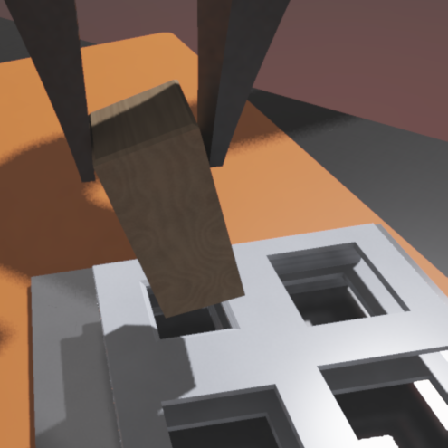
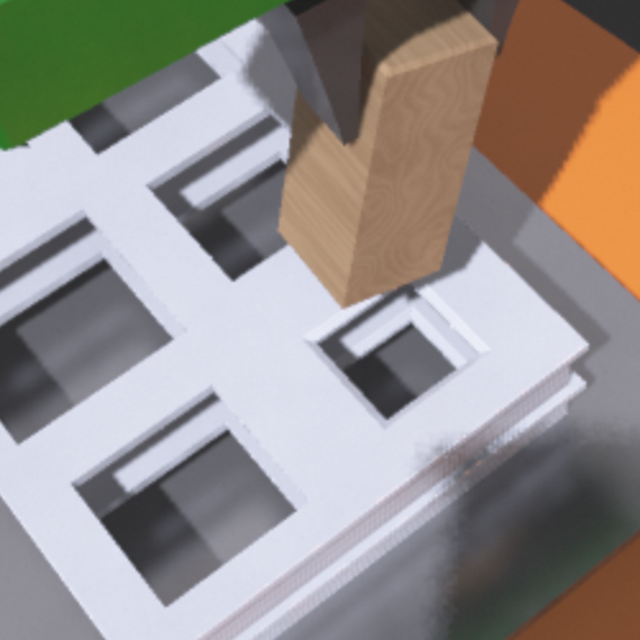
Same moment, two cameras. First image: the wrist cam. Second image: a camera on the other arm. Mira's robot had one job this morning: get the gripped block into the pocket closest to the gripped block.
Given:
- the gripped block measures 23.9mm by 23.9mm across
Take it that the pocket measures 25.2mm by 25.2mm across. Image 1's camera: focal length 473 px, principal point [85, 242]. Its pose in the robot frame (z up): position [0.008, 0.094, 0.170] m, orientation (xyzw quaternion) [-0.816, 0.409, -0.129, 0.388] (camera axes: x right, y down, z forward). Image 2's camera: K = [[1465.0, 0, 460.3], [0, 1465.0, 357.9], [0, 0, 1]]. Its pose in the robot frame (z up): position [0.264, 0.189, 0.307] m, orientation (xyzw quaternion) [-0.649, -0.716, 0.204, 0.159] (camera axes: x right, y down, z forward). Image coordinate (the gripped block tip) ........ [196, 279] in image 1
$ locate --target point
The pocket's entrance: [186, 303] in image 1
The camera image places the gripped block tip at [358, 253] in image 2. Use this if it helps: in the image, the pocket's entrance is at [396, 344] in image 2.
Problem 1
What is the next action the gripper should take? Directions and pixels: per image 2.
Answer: Swing the gripped block's rear end 14 degrees to the left and 8 degrees toward the viewer, pivoting on its tip. Roll it 4 degrees anticlockwise, as seen from its rear end. Shift the gripped block 5 mm to the right and 9 mm toward the viewer. Then push it straight in.
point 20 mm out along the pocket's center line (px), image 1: [188, 264]
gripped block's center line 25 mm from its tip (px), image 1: [176, 223]
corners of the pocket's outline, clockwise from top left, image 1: [145, 283], [210, 273], [233, 325], [160, 336]
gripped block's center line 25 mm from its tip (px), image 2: [375, 163]
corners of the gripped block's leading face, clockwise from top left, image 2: [284, 235], [372, 202], [432, 271], [343, 308]
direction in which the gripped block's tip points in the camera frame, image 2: [-0.18, 0.63, 0.75]
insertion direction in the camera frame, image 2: [0.04, 0.50, 0.87]
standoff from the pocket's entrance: 23 mm
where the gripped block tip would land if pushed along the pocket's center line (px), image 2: [368, 313]
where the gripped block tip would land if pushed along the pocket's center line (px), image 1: [193, 325]
